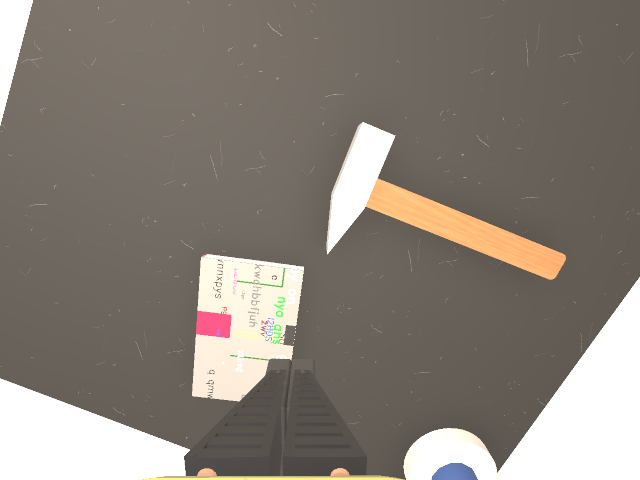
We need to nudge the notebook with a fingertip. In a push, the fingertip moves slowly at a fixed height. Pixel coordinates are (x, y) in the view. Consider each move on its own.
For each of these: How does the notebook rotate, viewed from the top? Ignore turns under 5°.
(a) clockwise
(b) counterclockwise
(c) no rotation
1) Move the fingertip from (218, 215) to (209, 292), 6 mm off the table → b
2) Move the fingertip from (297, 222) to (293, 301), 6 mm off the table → a
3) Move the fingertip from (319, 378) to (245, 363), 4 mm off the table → a
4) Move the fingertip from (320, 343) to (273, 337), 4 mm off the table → c
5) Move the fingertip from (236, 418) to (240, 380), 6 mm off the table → c
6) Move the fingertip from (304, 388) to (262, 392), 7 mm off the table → a
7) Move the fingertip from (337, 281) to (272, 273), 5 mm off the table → b
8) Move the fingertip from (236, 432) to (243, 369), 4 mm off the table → c
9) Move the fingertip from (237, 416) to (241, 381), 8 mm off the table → c
